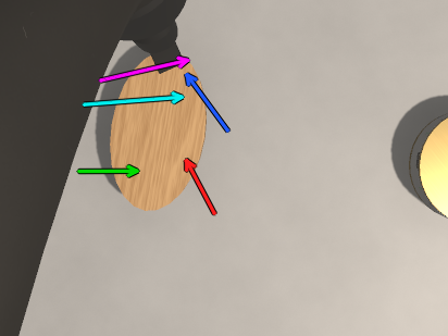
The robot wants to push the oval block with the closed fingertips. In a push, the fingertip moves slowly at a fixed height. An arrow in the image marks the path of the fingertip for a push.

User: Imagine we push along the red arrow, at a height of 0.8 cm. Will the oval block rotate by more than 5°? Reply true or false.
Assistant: false
